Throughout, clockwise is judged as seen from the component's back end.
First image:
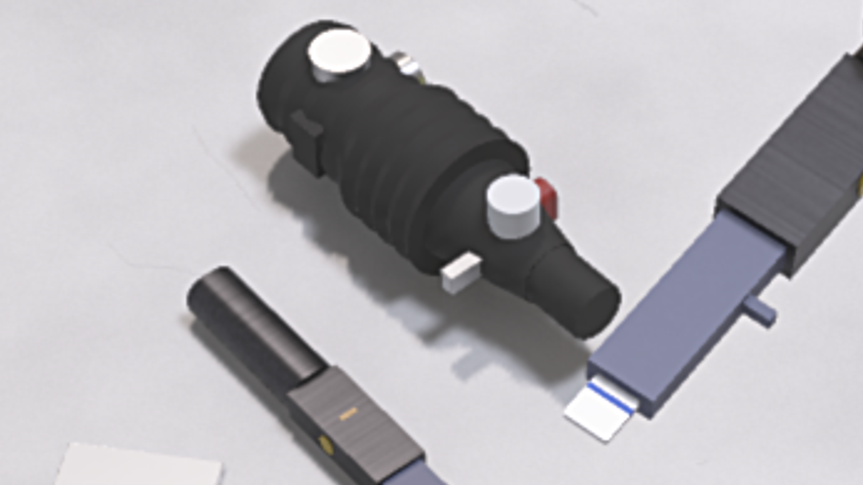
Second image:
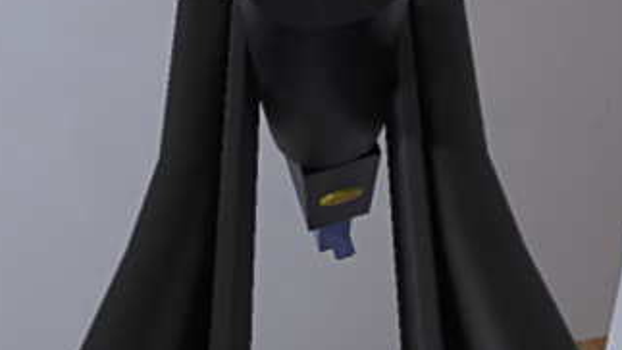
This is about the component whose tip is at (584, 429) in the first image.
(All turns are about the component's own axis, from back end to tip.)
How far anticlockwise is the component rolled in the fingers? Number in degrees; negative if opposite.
+16.9

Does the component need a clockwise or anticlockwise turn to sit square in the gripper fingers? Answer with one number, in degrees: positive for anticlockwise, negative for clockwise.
-16.9
